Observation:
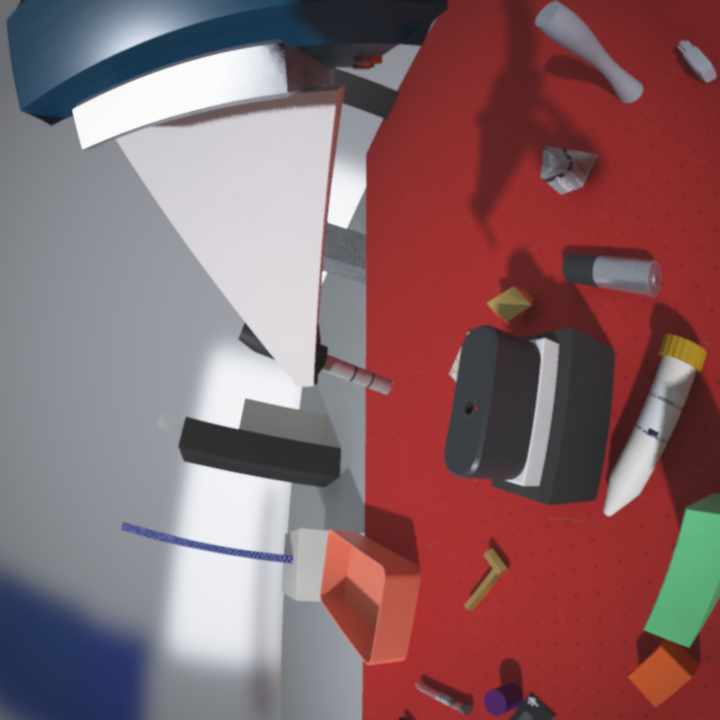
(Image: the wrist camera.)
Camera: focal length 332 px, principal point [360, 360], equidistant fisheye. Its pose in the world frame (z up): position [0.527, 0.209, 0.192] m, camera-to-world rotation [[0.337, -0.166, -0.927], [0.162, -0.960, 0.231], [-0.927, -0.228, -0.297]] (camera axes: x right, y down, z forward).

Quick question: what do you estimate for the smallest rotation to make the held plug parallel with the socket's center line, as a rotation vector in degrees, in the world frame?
[7, -4, 0]
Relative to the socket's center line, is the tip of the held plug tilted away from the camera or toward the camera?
Away
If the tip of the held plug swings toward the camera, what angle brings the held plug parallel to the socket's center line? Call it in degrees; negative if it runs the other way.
3
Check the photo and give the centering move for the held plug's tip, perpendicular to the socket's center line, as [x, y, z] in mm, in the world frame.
[-1.9, -1.0, 0.0]
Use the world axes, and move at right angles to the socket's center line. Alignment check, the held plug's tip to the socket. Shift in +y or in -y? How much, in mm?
-y, 1.0 mm
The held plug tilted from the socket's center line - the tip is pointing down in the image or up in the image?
Down
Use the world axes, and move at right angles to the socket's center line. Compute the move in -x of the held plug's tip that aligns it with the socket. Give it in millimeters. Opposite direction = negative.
1.9
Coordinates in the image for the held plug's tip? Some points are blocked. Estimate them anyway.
[389, 387]
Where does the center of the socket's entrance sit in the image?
[469, 407]
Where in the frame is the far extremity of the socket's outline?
[465, 406]
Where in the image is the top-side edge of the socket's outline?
[470, 400]
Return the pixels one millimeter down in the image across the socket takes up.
2.2
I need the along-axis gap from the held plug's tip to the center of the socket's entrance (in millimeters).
42.3 mm
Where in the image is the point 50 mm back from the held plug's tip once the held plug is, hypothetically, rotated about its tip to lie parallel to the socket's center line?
[265, 359]
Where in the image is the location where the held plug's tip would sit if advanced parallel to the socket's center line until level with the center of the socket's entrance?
[472, 405]
